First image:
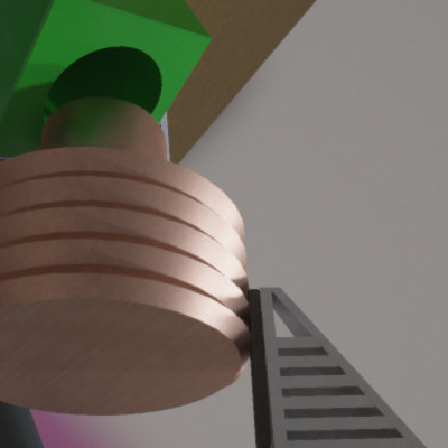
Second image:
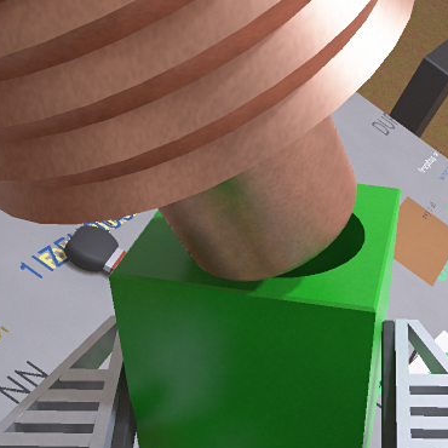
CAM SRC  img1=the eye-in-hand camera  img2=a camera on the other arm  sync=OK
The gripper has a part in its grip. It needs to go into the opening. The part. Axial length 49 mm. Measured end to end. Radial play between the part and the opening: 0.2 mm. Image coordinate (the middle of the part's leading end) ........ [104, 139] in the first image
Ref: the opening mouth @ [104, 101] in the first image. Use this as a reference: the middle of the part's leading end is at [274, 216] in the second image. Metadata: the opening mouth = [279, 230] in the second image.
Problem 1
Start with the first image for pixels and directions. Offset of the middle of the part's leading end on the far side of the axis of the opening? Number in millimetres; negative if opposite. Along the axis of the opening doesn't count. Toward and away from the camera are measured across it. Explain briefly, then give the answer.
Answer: The first image: tip at [104, 139], opening at [104, 101]
The second image: tip at [274, 216], opening at [279, 230]
Let g be the gap along the axis, d the offset away from the first image's camera, and s the offset to the right in the first image
s ≈ -3.8 mm
In the first image it looks 6.2 mm out along the axis: 0.73 g + 0.68 d + 0.01 s = 6.2
In the second image it looks 1.8 mm out along the axis: 0.87 g - 0.4 d + 0.3 s = 1.8
Solving: g = 5.1 mm, d = 3.7 mm
Final answer: 3.7
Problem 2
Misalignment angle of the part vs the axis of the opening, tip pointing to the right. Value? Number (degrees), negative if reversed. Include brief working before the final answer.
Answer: Tip at [104, 139]
30 mm back along its center line: [98, 269]
If it were straight, that would be at [169, 253]
The difference has a component of 67.9 px to the left
At about 5.52 px/mm, that's 67.9 / 5.52 = 12.3 mm
Its back end leans asin(12.3 / 30) = 24° that way, so its tip points to the right
Final answer: 24
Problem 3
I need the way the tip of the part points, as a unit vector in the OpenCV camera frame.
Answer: [-0.02, -0.89, 0.45]
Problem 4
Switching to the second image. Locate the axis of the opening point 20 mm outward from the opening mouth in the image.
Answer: [279, 95]
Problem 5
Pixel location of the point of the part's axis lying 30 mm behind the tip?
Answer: [162, 12]
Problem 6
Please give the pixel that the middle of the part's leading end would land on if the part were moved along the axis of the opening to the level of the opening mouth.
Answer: [274, 249]
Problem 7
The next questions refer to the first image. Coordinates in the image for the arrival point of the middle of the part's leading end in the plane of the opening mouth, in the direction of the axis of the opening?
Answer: [94, 122]
